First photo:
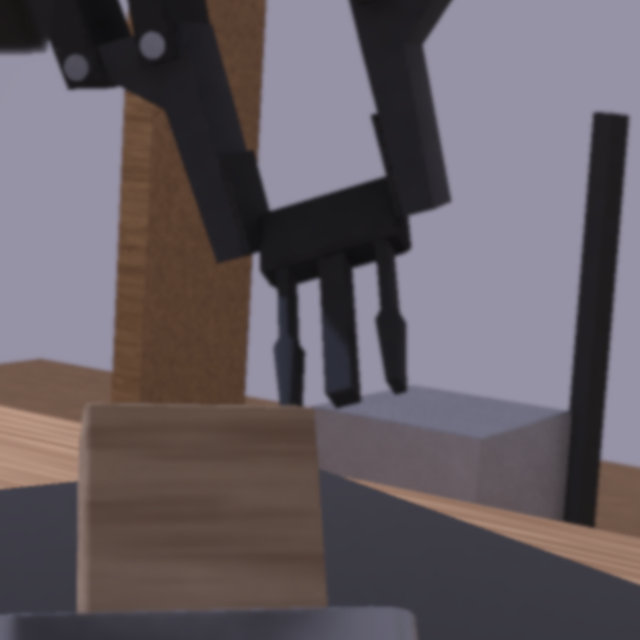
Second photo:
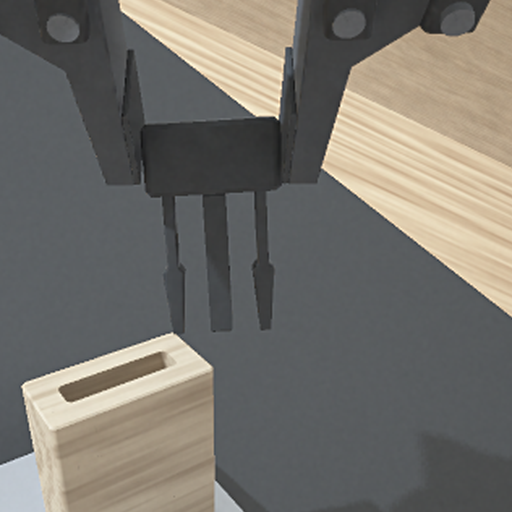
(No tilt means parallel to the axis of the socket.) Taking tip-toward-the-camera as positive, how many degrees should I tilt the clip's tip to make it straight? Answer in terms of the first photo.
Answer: -11 degrees

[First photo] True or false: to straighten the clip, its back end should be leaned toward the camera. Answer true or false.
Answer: true

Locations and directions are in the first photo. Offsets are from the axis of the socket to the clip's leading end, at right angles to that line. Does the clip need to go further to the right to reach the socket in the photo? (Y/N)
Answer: N

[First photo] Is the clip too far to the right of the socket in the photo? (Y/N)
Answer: Y

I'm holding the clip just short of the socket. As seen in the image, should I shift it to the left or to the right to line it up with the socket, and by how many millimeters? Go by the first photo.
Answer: To the left, 24 mm

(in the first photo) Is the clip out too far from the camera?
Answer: Yes

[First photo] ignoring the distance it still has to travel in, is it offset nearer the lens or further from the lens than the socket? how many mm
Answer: further from the lens, 3 mm

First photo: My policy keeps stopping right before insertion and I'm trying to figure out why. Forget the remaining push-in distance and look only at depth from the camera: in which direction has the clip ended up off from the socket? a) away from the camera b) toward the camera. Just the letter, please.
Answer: a
